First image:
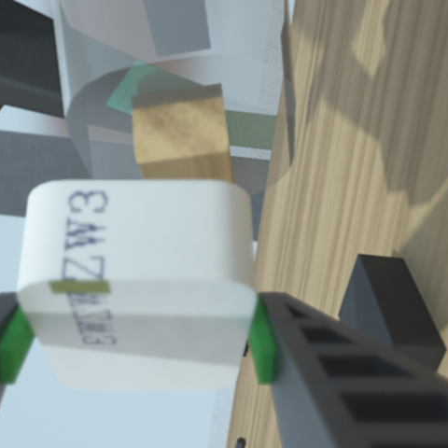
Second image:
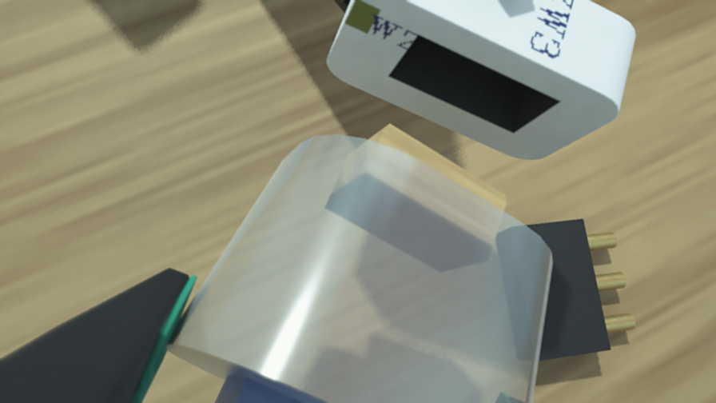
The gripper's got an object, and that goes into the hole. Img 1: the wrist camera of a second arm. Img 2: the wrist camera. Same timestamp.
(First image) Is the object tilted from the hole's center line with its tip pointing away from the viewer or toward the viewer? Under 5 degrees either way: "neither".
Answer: neither
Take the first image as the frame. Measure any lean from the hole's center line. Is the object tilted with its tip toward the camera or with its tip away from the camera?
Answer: It's tilted 4° with its tip away from the camera.
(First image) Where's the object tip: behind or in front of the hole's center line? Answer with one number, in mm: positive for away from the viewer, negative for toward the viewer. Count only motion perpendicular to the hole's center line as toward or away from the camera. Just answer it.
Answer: -0.4
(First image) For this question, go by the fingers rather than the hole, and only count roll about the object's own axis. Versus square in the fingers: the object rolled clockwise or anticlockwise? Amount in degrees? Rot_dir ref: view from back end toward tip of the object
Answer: clockwise, 8 degrees
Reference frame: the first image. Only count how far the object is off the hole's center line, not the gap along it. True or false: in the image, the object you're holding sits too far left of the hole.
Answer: False
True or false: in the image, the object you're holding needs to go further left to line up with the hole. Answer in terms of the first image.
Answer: True
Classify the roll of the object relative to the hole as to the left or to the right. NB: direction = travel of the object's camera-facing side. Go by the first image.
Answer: left
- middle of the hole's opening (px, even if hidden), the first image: [137, 263]
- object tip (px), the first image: [191, 193]
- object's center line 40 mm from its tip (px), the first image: [176, 29]
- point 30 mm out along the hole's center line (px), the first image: [141, 129]
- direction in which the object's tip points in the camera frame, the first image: [0.07, 0.91, -0.42]
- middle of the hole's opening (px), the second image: [470, 88]
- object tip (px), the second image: [427, 171]
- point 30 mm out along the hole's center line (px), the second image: [423, 236]
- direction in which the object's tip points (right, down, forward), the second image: [0.36, -0.85, 0.39]
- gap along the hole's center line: 14.5 mm
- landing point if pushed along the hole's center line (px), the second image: [448, 107]
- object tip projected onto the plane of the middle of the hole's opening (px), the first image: [192, 262]
